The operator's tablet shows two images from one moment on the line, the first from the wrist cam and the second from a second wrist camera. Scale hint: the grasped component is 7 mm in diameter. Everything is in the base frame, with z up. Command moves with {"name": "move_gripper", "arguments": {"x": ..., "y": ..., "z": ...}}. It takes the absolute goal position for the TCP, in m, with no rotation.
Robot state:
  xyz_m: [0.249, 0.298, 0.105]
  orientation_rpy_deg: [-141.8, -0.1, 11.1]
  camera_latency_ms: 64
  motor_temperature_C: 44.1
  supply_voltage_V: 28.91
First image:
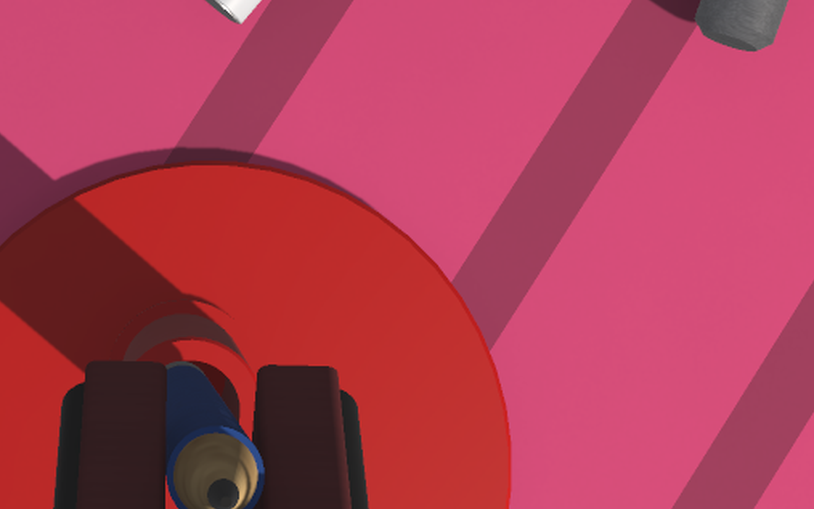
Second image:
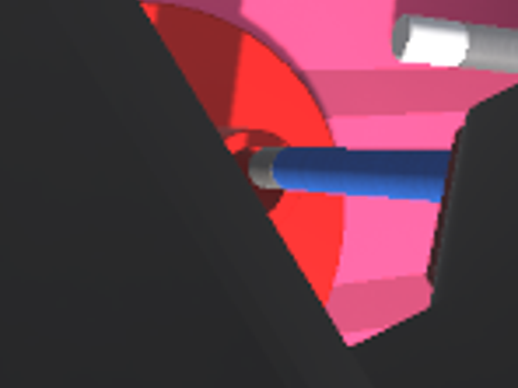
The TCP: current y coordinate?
0.298 m

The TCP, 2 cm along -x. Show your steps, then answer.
Now at [0.249, 0.298, 0.105]
Move by [-0.020, 0.000, 0.000]
x: 0.249 - 0.020 = 0.229
y: 0.298 + 0.000 = 0.298
z: 0.105 + 0.000 = 0.105
=> {"name": "move_gripper", "arguments": {"x": 0.229, "y": 0.298, "z": 0.105}}
